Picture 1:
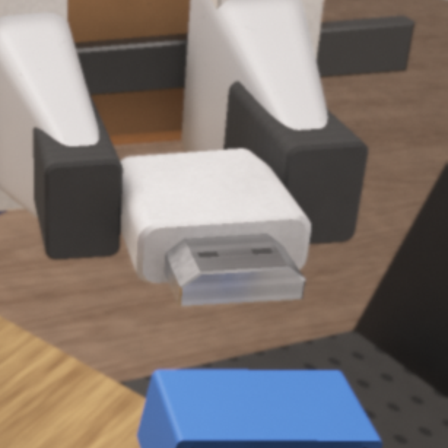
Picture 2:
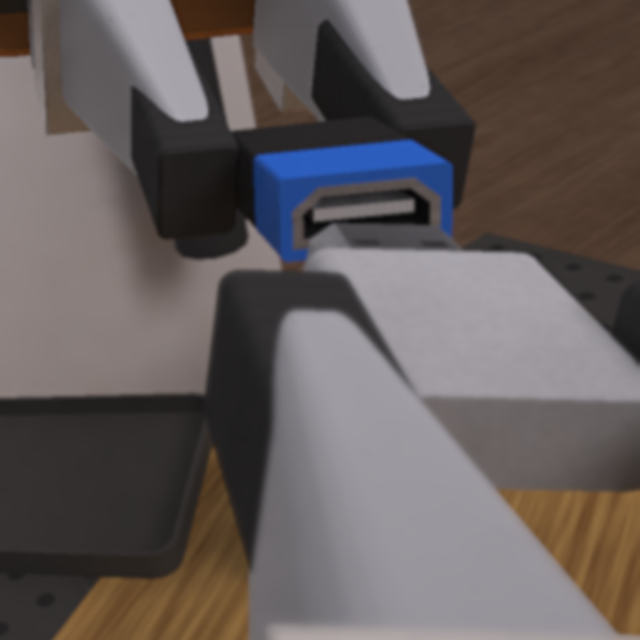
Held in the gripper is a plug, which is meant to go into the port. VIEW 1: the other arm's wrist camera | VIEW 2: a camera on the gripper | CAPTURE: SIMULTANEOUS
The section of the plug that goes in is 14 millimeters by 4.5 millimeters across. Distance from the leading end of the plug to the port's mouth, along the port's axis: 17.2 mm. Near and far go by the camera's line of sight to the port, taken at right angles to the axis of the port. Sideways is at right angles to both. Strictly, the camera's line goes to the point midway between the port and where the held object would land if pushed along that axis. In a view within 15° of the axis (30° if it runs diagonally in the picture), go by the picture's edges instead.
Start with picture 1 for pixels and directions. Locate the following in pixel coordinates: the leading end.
[242, 287]
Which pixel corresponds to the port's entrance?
[236, 406]
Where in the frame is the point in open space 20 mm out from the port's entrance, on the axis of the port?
[187, 292]
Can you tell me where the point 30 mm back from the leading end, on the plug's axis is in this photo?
[186, 183]
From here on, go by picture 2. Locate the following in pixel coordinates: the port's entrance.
[366, 212]
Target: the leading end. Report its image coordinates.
[381, 244]
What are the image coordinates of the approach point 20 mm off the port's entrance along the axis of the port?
[446, 277]
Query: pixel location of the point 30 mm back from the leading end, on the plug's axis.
[518, 429]
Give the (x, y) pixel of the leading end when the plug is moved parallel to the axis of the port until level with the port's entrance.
[321, 192]
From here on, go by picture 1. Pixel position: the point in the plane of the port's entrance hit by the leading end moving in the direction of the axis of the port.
[293, 385]
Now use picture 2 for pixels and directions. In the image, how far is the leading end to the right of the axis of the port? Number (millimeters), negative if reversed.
-5.3
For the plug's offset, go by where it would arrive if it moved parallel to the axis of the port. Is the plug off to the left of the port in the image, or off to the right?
It's off to the left.
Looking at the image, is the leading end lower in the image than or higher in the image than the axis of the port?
Higher
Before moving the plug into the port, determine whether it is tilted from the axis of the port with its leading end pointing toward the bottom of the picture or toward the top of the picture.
Up
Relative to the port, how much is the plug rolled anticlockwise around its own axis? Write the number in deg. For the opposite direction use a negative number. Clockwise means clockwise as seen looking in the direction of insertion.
-6.5
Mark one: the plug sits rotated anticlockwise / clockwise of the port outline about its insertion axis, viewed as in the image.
clockwise
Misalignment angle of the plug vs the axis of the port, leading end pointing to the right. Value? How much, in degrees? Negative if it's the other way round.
2.9
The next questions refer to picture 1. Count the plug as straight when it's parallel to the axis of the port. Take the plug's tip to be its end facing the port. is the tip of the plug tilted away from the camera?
no
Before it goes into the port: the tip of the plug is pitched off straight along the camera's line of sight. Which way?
Toward the lens
